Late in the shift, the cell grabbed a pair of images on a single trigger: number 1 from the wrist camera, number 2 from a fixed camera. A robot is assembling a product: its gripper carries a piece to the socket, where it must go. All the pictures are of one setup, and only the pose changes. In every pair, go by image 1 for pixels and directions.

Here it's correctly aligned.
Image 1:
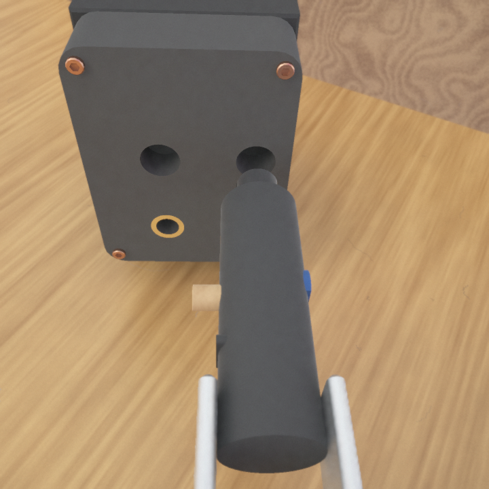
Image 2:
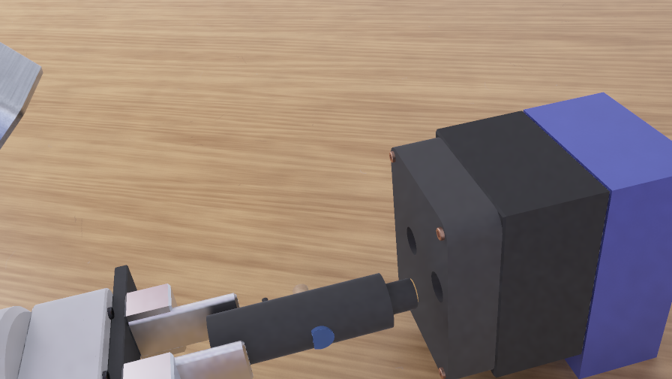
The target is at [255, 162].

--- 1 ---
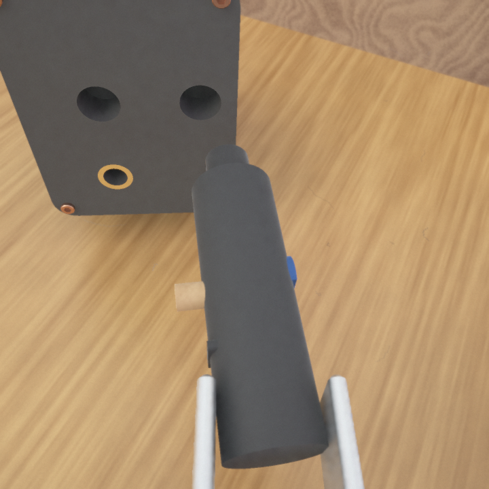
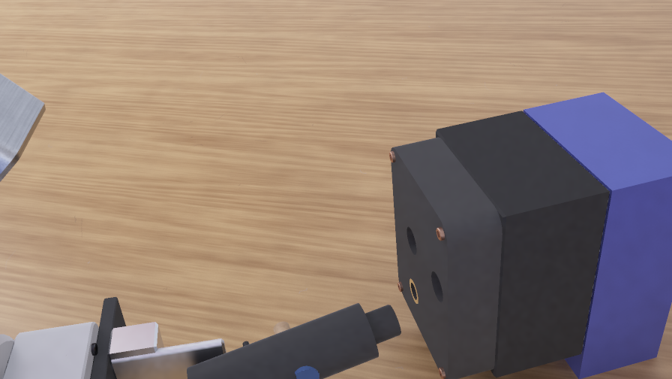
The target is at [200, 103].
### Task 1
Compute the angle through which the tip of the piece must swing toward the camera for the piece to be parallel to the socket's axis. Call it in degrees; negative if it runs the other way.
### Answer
-5.0

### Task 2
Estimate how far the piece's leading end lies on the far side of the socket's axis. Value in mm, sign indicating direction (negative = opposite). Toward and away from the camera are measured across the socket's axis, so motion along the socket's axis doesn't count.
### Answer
+5

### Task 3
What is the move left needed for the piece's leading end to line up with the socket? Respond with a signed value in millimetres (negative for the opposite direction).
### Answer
+7

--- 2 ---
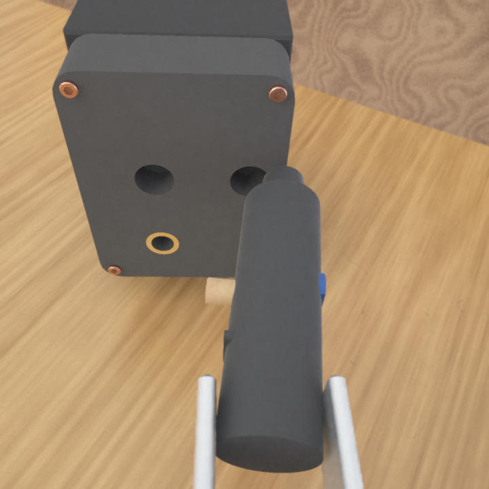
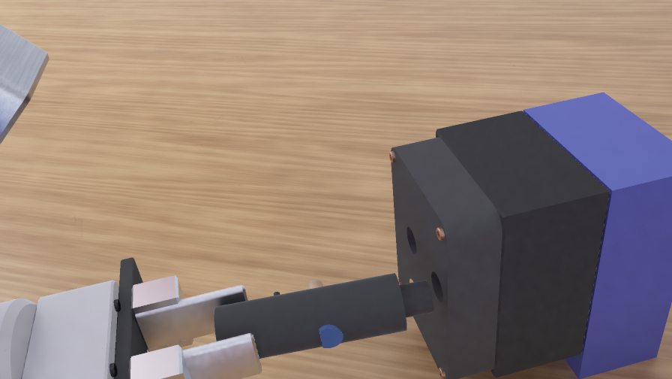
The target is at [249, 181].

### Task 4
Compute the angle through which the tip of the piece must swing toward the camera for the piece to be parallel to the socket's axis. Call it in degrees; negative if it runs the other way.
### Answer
-0.7

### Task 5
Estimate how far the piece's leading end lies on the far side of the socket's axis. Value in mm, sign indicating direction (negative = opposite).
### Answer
-6

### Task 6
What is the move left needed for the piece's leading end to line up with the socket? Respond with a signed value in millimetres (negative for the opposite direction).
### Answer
+11

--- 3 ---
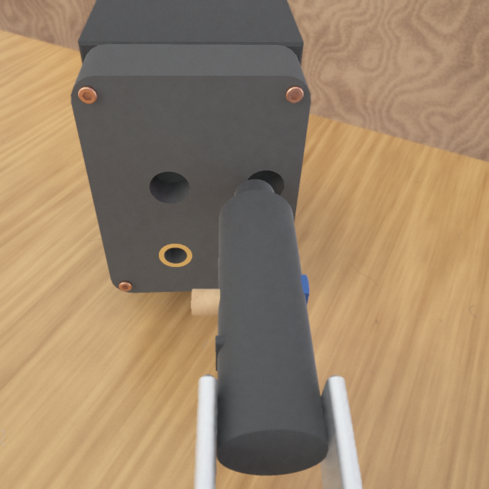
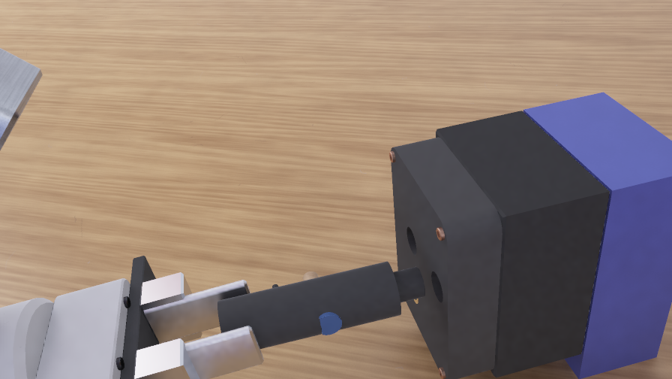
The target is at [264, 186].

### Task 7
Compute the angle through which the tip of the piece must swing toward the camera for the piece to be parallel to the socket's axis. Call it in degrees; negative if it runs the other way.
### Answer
-0.7

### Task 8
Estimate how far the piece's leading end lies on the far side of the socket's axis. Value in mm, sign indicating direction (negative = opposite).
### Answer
-2

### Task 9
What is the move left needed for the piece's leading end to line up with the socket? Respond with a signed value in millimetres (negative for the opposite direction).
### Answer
-4

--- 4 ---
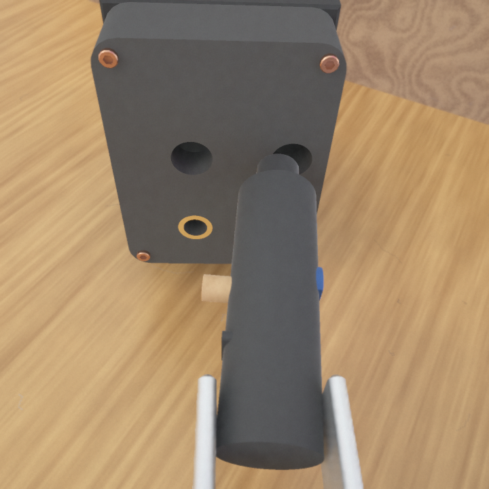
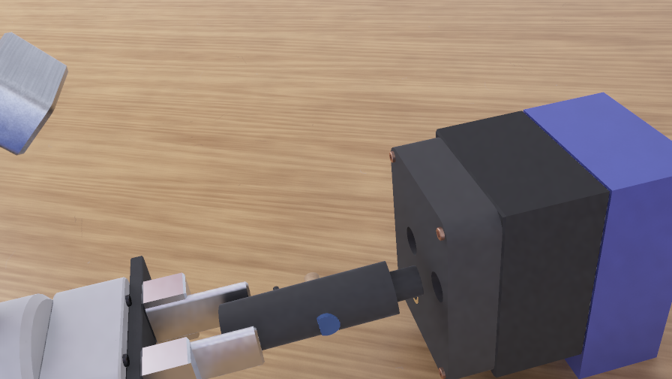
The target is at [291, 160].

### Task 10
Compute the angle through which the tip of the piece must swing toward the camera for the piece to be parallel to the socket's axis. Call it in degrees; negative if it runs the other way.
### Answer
-4.6

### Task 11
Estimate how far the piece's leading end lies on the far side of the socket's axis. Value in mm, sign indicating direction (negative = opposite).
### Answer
-3

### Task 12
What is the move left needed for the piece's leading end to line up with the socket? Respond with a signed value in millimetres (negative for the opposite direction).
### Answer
-5
